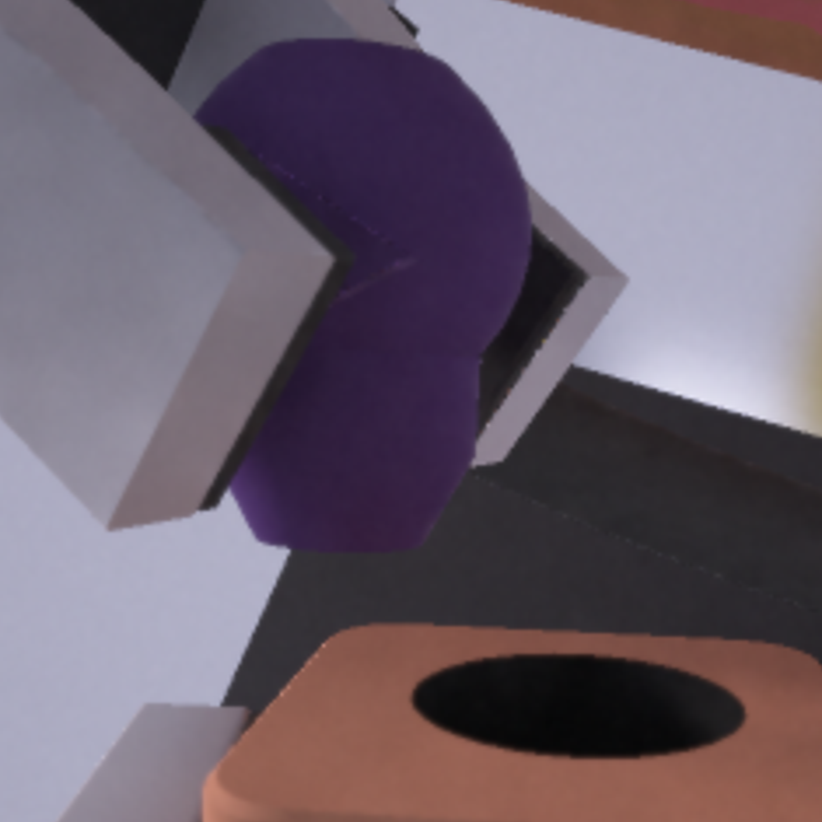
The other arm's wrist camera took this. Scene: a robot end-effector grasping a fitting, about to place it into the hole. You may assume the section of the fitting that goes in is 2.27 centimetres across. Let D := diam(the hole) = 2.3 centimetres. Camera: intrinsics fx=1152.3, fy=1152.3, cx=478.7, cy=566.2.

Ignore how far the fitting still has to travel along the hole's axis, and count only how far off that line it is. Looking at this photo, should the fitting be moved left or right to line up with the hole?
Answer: It should be moved right.
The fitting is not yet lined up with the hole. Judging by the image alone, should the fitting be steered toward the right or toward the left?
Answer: Toward the right
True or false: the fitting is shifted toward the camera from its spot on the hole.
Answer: False
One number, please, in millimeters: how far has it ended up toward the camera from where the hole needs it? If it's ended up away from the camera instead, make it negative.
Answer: -22 mm
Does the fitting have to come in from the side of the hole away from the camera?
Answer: Yes
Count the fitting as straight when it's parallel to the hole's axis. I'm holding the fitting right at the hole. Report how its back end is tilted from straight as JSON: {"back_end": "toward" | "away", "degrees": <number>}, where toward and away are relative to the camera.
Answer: {"back_end": "away", "degrees": 2}
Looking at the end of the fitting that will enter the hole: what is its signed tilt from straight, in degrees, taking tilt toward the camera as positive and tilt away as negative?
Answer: 2°
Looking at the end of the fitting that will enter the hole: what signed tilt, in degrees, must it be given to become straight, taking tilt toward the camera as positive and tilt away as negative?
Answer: -2°
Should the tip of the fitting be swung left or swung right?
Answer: It should be swung right.
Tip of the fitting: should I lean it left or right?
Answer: Right.
